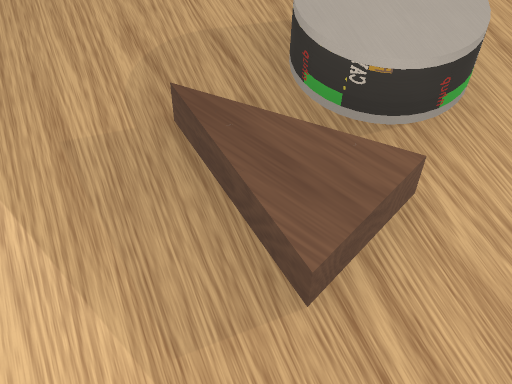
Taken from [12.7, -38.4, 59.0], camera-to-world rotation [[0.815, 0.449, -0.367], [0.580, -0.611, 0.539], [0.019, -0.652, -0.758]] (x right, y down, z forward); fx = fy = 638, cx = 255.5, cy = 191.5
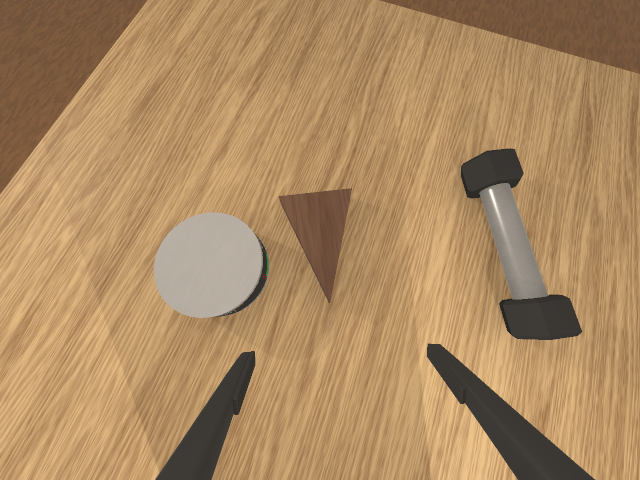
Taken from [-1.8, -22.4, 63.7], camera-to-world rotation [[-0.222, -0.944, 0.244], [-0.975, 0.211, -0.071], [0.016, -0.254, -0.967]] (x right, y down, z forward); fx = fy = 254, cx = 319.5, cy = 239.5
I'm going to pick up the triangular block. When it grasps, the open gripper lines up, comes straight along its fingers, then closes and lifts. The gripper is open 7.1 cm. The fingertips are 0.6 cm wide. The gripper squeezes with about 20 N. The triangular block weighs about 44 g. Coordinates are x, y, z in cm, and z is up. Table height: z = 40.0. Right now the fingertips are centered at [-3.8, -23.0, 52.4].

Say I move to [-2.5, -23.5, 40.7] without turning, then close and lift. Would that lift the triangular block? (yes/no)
no
